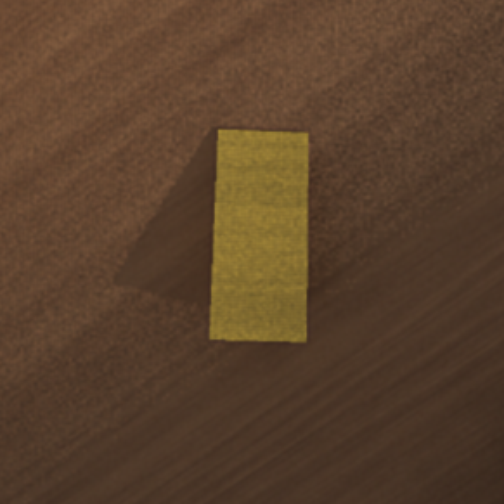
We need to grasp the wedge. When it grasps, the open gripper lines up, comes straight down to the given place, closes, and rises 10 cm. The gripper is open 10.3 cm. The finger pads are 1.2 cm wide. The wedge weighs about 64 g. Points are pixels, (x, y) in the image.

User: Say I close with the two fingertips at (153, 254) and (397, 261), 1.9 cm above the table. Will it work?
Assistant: Yes
